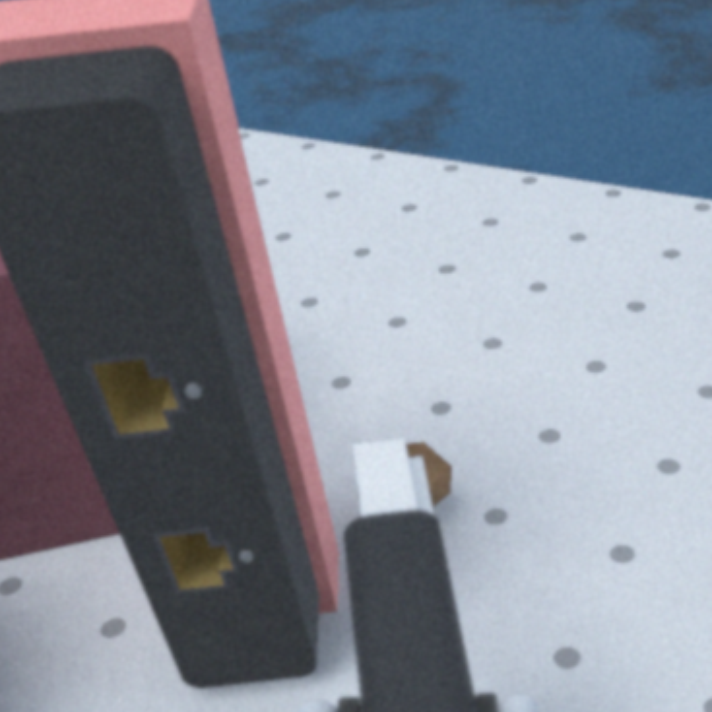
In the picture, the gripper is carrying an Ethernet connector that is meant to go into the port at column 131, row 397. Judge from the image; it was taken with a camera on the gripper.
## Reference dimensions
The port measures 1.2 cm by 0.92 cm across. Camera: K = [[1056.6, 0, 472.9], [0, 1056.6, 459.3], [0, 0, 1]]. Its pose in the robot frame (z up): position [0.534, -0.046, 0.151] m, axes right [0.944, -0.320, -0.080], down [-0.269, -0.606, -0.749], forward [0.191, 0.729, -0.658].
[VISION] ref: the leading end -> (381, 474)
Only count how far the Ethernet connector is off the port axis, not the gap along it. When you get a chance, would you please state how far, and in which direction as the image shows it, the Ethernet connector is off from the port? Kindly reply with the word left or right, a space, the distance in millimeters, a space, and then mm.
right 33.9 mm

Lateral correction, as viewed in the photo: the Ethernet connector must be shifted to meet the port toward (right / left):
Left

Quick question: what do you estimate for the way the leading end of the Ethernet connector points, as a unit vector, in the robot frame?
[0.16, 0.99, 0.00]

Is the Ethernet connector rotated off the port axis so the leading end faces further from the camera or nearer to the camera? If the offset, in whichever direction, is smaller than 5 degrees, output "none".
none

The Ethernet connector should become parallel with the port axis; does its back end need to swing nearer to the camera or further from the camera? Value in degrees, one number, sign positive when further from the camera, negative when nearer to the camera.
1

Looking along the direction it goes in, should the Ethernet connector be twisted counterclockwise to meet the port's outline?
Yes.

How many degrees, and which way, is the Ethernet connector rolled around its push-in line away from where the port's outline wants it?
5° clockwise.

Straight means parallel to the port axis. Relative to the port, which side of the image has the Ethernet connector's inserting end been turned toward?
Left

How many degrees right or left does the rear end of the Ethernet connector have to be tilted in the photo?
5° left.

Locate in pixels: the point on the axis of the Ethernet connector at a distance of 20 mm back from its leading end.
(397, 583)

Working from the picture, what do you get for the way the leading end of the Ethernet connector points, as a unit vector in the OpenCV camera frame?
[-0.17, -0.64, 0.75]

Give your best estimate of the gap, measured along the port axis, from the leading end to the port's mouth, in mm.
11.1 mm

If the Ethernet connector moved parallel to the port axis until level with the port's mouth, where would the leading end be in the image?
(380, 422)

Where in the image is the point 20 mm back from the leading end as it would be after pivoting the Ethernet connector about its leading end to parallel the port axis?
(383, 585)
